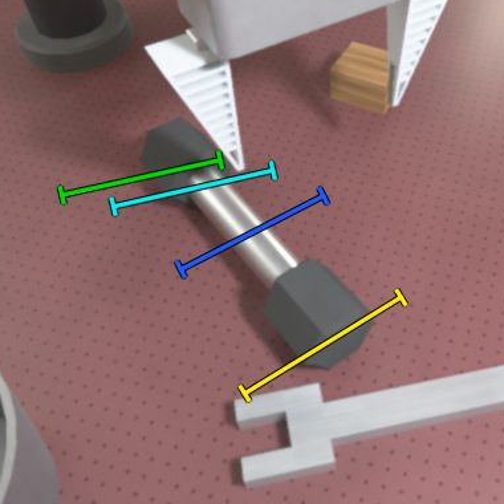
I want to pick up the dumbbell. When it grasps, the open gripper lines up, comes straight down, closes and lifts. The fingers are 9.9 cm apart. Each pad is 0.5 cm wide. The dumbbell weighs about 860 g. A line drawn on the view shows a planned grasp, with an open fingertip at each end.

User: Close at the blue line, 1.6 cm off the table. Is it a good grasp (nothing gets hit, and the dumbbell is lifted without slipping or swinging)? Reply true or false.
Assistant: true
